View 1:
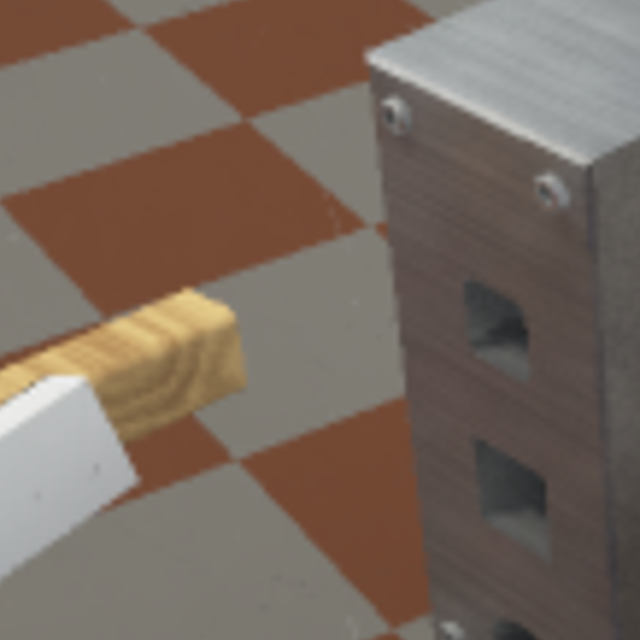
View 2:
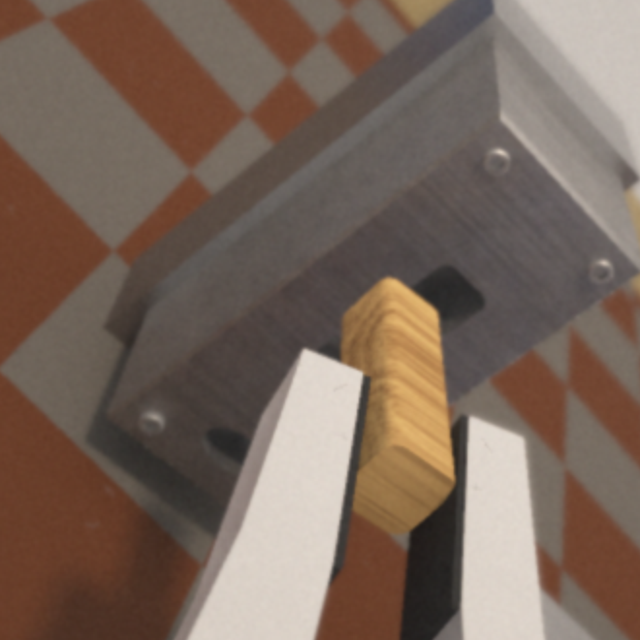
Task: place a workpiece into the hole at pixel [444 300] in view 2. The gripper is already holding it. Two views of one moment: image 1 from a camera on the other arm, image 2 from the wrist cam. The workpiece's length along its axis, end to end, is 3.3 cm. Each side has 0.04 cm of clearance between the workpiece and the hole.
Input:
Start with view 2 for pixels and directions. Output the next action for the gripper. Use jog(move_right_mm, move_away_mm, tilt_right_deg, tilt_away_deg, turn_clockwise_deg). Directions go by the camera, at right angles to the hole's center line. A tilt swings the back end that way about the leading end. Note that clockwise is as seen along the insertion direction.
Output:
jog(7.7, 14.6, -4, 1, 5)
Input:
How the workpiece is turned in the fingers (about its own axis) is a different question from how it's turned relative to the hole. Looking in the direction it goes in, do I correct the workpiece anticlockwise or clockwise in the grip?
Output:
anticlockwise
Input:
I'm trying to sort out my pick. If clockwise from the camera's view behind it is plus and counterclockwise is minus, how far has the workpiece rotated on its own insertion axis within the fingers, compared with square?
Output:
17°
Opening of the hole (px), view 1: (496, 329)
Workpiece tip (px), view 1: (214, 339)
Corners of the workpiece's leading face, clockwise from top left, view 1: (180, 286), (235, 311), (248, 393), (193, 366)
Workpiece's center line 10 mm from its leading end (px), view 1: (138, 374)
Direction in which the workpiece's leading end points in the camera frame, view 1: [0.69, -0.38, 0.62]
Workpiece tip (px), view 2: (390, 318)
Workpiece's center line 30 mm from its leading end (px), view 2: (396, 473)
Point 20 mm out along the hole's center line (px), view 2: (444, 378)
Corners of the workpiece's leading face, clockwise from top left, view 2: (336, 321), (388, 273), (443, 316), (391, 362)
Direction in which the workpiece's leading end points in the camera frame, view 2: [-0.11, -0.45, 0.88]
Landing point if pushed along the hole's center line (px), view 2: (397, 219)
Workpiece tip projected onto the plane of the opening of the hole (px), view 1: (403, 247)
